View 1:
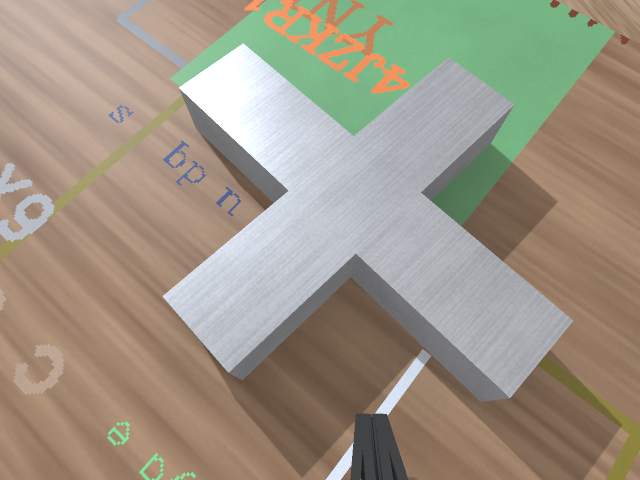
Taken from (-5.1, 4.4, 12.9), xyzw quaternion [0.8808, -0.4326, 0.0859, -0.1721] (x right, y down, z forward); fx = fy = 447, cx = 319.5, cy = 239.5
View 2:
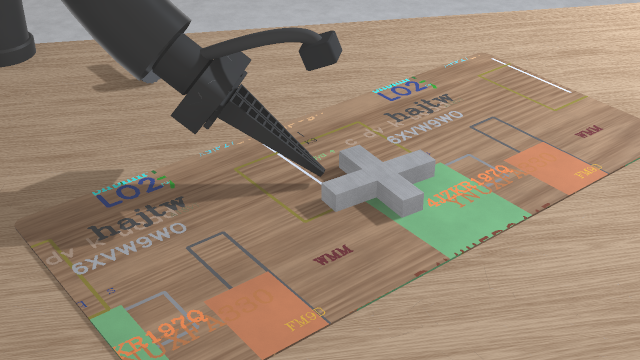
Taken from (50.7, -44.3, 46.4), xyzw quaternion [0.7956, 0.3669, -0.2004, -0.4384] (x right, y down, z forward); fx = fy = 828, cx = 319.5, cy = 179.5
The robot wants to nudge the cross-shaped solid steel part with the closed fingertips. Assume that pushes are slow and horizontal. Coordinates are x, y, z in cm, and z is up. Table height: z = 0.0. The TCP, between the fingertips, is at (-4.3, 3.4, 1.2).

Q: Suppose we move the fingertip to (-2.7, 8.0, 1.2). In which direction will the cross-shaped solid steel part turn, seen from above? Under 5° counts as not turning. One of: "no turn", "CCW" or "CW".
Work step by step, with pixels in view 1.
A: The push goes from (370, 422) to (267, 265).
In view 1, it goes mostly up.
The center of mass is at (352, 207).
The push's line passes left of the center of mass.
Pushing up, left of the center of mass, turns it clockwise.
Answer: CW

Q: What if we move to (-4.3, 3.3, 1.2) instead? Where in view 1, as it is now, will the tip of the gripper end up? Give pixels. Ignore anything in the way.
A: (372, 424)
